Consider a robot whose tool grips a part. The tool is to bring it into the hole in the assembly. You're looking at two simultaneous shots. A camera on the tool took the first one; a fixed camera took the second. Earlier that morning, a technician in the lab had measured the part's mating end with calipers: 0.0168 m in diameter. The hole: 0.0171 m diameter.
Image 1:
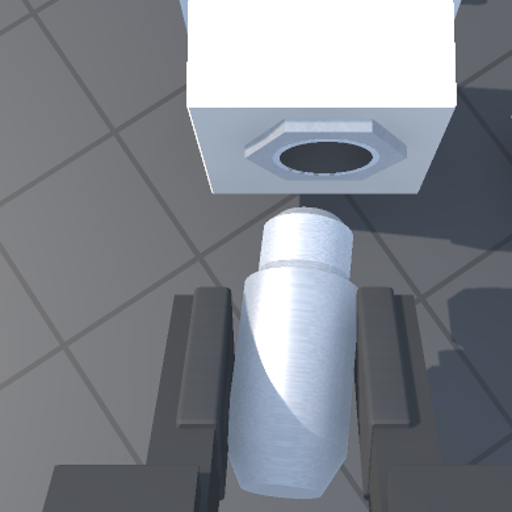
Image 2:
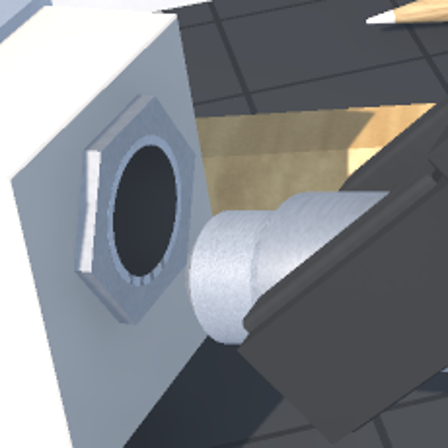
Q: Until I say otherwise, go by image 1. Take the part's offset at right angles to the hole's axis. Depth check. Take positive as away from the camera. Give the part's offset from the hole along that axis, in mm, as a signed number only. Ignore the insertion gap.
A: +7
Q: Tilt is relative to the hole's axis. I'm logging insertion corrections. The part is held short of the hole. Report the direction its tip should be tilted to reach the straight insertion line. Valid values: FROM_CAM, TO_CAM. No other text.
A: TO_CAM
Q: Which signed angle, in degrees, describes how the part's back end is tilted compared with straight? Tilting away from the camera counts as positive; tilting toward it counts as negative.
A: -10°
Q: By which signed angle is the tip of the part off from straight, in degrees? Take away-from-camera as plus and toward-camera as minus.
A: +10°
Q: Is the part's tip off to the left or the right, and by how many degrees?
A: The right, 6°
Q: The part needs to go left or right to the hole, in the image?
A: Right
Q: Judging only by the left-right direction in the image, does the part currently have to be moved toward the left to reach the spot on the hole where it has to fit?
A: No
